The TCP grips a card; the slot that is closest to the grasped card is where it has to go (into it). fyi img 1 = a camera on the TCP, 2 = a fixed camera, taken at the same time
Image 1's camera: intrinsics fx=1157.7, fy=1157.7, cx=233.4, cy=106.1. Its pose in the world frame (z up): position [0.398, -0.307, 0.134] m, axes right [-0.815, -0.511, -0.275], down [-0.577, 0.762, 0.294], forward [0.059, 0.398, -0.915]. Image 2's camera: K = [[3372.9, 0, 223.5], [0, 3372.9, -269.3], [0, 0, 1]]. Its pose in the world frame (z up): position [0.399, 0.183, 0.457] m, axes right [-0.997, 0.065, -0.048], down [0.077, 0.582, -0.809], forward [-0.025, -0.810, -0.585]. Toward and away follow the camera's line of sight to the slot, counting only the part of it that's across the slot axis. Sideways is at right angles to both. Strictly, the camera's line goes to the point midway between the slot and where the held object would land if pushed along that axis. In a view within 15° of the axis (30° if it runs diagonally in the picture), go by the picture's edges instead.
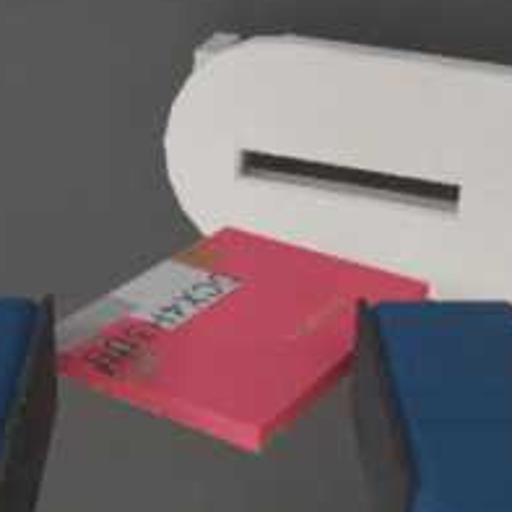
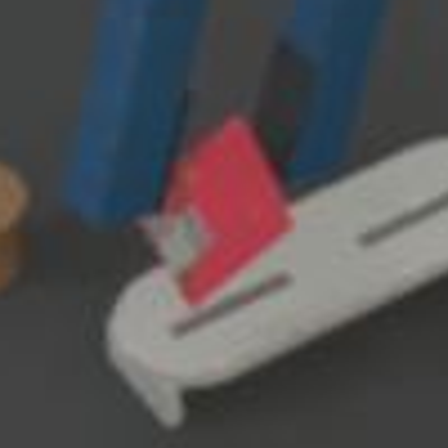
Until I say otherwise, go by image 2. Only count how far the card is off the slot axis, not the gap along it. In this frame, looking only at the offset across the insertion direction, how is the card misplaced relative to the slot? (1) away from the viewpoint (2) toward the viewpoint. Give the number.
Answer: 2
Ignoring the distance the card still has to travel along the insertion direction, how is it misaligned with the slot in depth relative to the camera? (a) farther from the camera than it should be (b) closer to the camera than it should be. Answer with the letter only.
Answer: b
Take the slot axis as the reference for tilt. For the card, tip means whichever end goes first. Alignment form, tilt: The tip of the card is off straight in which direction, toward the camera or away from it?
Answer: The tip is off straight by 9° away from the camera.
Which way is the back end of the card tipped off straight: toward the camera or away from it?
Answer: The back end is tipped toward the camera.
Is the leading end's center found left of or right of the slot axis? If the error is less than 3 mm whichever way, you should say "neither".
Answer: neither
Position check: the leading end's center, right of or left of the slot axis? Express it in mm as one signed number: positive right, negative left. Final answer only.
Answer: 2.3
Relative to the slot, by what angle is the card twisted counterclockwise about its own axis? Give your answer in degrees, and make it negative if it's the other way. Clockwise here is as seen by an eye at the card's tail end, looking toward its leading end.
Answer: 3
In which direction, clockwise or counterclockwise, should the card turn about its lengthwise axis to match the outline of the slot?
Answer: clockwise
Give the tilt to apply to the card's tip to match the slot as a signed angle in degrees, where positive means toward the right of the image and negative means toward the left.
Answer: -15°
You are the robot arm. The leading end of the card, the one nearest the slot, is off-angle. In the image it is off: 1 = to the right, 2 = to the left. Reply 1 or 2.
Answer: 1
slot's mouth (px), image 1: [346, 182]
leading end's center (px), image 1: [323, 261]
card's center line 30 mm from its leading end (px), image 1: [149, 383]
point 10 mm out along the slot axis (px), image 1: [329, 215]
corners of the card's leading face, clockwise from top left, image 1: [227, 225], [429, 282], [428, 301], [227, 242]
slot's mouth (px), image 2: [231, 301]
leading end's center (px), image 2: [241, 265]
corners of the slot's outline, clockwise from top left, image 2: [167, 324], [285, 267], [295, 278], [176, 335]
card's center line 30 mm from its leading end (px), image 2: [190, 167]
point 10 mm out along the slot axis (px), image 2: [228, 262]
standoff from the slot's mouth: 12.4 mm
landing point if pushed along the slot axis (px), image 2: [244, 314]
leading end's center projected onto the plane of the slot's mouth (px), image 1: [345, 216]
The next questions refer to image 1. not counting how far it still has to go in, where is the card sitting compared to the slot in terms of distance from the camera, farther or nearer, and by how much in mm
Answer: farther, 3.8 mm
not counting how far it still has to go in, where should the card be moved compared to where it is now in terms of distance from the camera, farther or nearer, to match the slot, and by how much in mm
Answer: nearer, 3.8 mm
